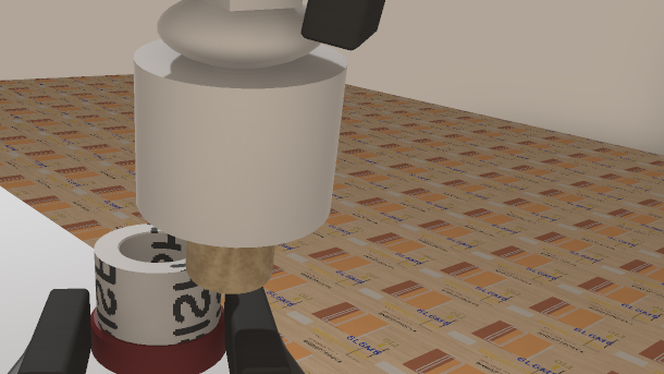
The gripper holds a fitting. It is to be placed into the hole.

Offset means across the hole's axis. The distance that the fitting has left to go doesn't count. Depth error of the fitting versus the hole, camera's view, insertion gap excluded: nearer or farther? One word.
nearer
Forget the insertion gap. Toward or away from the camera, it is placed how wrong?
Too much toward the camera
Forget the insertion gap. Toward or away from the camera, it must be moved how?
Away from the camera
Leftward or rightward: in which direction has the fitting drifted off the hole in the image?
Rightward
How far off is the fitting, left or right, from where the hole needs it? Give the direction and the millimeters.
14.0 mm right
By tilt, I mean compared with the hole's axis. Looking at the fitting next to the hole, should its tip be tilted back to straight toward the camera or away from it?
Its tip should be tilted back toward the camera.
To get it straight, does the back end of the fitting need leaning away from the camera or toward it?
Away from the camera
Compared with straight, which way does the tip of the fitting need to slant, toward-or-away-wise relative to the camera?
Toward the camera
